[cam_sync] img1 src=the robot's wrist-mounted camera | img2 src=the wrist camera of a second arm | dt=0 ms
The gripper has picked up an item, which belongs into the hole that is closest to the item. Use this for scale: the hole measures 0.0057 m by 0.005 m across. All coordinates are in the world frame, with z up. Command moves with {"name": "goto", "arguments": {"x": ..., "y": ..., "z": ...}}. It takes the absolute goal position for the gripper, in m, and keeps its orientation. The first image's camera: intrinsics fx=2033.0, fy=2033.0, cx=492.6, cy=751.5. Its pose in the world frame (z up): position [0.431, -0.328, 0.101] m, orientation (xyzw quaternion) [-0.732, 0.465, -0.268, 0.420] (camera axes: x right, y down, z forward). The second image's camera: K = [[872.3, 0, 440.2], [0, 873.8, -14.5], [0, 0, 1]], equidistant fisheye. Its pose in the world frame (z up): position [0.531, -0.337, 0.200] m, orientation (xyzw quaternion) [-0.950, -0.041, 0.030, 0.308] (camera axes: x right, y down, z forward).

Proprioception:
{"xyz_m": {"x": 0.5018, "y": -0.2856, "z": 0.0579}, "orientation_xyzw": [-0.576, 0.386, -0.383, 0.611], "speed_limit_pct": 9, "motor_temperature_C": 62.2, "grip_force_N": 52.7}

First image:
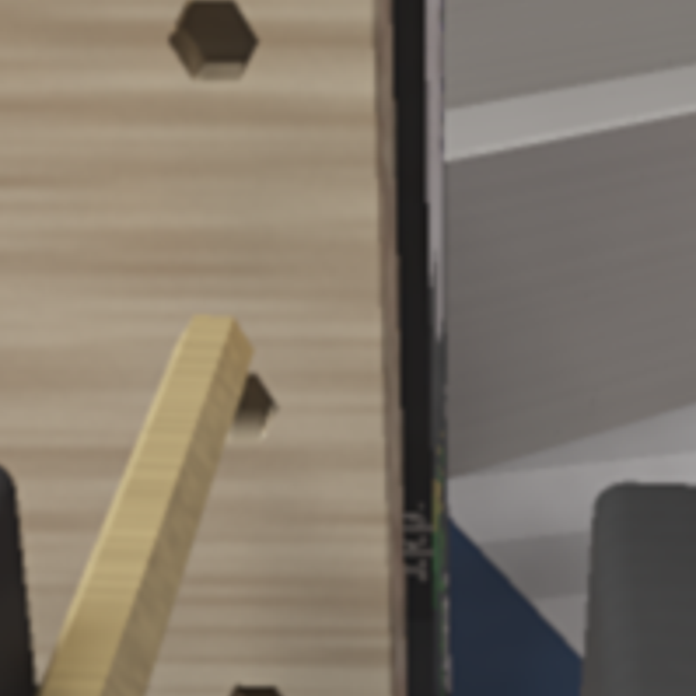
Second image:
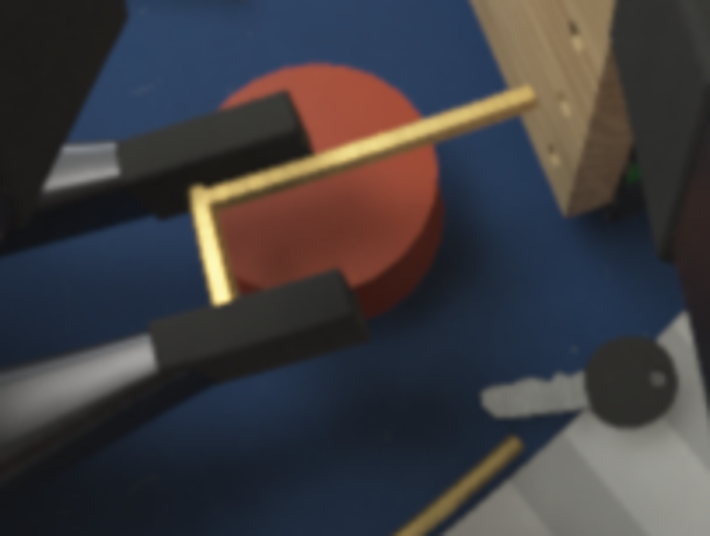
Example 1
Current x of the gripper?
0.5018

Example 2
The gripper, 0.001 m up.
{"name": "goto", "arguments": {"x": 0.5018, "y": -0.2856, "z": 0.0589}}
